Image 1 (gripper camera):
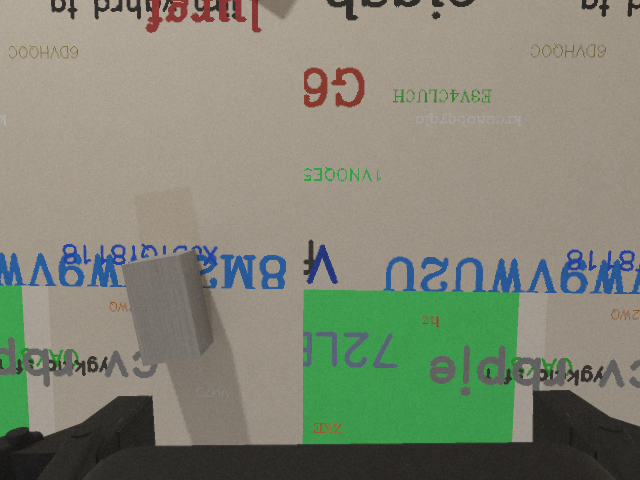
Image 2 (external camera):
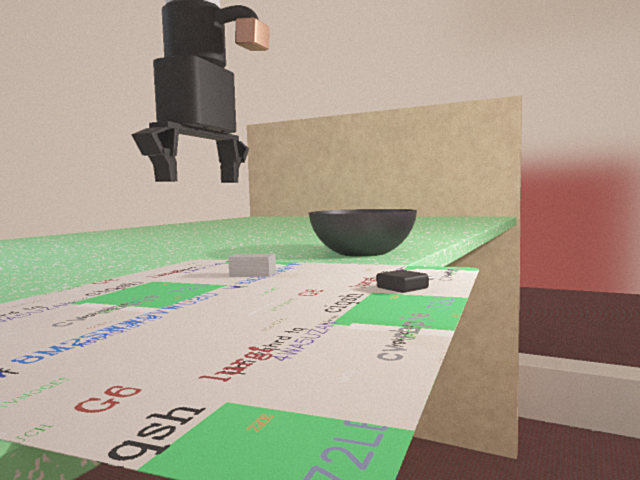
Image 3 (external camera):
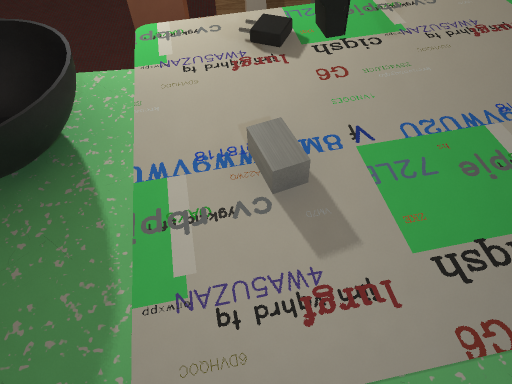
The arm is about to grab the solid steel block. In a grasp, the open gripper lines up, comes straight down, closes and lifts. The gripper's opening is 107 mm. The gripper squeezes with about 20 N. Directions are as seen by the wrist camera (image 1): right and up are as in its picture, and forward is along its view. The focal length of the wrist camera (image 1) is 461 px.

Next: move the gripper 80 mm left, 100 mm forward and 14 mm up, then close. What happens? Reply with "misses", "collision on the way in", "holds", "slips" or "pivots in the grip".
holds

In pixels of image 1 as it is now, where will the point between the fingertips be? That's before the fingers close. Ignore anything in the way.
(171, 315)
